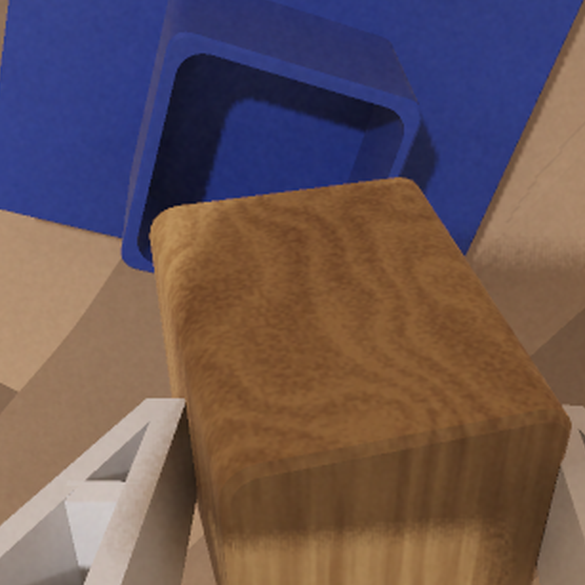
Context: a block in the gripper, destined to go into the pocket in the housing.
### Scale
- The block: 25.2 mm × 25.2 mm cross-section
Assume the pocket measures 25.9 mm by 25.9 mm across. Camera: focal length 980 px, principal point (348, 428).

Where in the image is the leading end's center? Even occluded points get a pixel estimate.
(290, 302)
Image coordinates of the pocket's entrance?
(267, 189)
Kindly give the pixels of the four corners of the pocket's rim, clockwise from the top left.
(182, 45), (412, 115), (337, 307), (132, 259)
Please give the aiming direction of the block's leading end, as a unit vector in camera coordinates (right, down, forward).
[-0.28, -0.67, 0.68]
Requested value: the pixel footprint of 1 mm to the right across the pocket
8.7
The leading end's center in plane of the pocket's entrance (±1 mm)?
No
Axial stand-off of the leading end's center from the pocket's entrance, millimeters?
22.7 mm
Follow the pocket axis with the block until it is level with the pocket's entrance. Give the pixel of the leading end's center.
(276, 197)
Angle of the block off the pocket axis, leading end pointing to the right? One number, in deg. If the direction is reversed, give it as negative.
-9
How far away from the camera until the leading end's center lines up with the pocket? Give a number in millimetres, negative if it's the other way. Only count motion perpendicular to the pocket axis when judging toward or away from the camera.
-1.1
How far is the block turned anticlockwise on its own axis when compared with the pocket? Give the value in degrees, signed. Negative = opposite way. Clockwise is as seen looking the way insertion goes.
19
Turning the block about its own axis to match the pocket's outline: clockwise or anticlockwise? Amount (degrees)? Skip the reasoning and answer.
Clockwise, 19°
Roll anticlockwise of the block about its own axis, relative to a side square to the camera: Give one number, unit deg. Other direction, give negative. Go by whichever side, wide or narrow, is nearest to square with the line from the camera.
-17
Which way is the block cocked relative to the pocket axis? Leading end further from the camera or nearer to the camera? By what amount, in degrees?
Nearer, 5°
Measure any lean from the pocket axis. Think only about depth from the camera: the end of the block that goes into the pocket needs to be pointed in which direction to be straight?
Away from the camera
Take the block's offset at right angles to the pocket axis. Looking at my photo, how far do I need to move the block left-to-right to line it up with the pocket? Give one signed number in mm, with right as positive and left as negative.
-0.8 mm
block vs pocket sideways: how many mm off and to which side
0.8 mm, right
